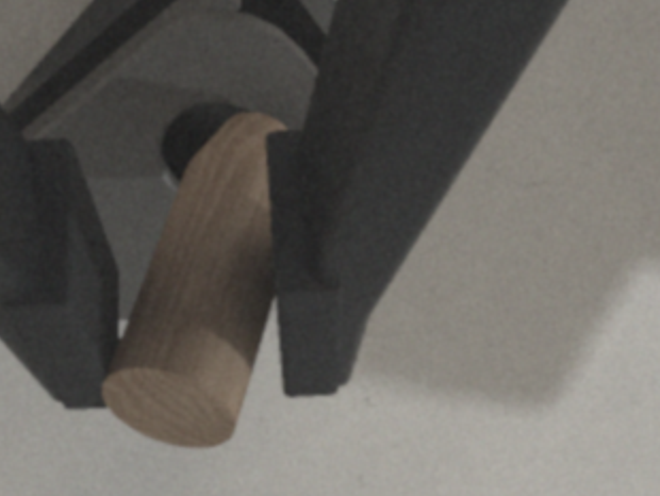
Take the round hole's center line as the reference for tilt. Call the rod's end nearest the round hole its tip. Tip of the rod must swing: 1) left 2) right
1

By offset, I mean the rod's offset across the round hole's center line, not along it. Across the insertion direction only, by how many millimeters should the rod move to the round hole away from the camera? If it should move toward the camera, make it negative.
+4 mm

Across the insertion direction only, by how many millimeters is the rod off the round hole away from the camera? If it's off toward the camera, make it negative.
-4 mm

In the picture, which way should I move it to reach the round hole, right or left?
left

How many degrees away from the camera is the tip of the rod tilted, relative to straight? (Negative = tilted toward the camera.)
-9°

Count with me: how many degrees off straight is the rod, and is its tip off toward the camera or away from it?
9 degrees, toward the camera.

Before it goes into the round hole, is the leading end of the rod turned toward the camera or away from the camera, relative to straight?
toward
